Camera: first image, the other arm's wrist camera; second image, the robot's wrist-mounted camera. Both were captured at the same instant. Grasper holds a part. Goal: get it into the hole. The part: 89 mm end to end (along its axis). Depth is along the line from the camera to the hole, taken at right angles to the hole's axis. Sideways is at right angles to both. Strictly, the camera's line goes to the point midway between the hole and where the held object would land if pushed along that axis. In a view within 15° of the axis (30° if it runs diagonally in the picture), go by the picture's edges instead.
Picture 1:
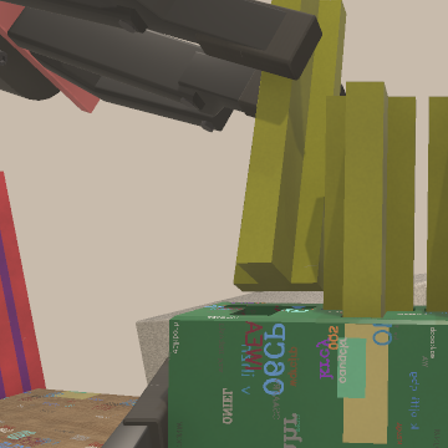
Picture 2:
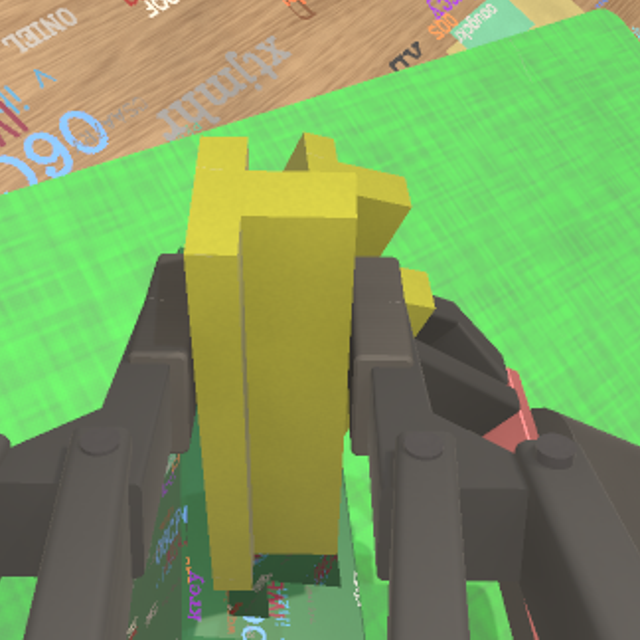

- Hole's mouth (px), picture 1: [261, 310]
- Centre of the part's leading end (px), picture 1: [269, 277]
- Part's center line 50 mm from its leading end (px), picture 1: [289, 103]
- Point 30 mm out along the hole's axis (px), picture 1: [263, 184]
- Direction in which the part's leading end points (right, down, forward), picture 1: [-0.04, 0.93, -0.38]
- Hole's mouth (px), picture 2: [283, 557]
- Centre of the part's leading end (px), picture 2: [278, 531]
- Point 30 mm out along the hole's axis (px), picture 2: [346, 473]
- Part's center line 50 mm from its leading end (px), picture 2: [276, 368]
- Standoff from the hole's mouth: 0.75 cm
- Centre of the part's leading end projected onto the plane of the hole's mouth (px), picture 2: [263, 551]
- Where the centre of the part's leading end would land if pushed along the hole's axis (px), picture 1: [268, 308]

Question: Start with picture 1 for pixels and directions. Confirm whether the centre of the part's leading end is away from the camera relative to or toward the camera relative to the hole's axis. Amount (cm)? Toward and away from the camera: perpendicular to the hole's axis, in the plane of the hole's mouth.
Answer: Away, 0.36 cm

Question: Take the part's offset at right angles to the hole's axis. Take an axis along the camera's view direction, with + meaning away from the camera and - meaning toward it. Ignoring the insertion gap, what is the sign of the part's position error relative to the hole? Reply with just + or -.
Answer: +

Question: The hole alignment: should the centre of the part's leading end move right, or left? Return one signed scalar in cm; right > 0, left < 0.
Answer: -0.18

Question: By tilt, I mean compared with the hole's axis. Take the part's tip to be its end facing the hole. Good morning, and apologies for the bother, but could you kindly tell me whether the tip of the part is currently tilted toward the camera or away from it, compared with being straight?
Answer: Toward

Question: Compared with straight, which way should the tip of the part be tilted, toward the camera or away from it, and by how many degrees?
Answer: Away from the camera, 21°

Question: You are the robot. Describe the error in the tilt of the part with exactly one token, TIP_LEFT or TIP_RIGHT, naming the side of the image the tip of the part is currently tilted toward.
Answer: TIP_LEFT

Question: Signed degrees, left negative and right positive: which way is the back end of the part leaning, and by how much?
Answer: +5°

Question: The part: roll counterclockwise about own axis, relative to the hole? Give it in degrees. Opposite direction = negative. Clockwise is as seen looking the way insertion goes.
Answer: -7

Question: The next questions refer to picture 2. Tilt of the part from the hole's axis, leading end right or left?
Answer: Right

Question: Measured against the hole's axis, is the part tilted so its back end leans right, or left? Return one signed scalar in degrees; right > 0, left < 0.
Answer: -17

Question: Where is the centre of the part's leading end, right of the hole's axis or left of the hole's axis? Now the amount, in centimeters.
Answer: Left, 0.36 cm
